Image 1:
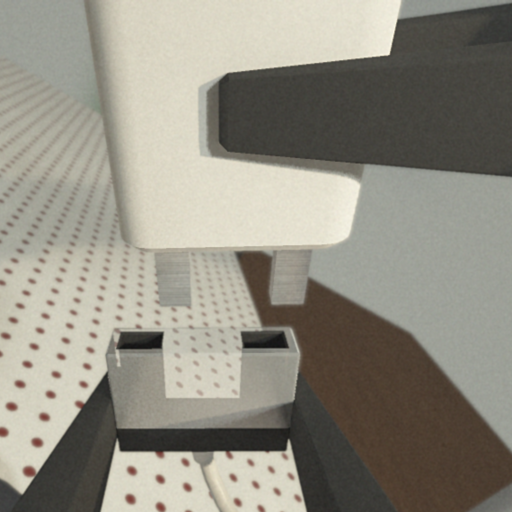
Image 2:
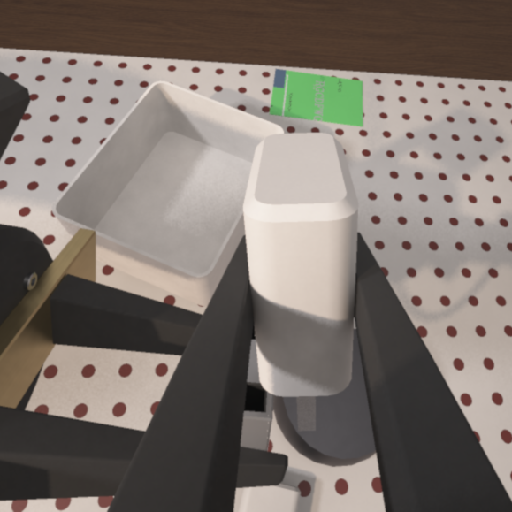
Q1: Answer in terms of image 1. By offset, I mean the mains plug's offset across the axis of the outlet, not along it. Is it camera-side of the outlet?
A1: No.
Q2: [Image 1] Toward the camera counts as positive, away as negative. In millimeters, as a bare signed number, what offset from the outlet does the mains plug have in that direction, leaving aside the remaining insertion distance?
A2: -13
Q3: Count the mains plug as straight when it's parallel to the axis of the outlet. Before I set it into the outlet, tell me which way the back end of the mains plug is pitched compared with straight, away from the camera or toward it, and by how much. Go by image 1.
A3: Toward the camera by 9°
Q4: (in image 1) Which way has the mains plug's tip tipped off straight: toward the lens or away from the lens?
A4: Away from the lens, by 9°.
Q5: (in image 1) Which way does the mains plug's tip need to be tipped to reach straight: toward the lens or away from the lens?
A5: Toward the lens, by 9°.
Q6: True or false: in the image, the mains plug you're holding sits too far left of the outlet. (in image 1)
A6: False
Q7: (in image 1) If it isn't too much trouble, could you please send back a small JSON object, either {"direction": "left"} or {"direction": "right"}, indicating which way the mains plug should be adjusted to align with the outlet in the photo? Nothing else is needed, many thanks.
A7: {"direction": "left"}
